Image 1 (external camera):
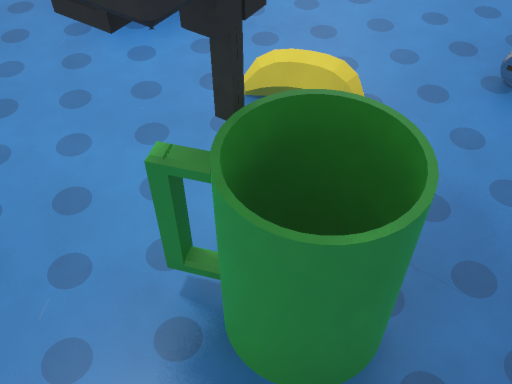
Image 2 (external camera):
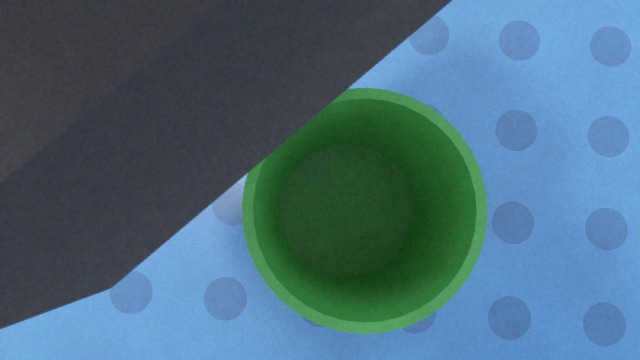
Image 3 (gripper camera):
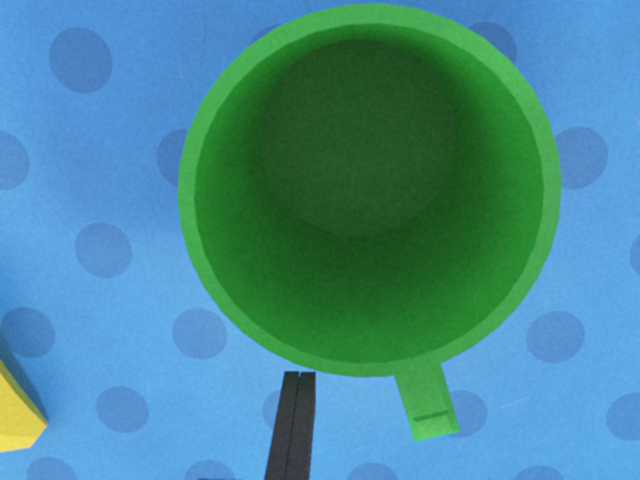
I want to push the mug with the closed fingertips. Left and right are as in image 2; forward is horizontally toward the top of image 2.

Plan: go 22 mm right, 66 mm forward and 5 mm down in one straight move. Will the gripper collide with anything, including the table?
No
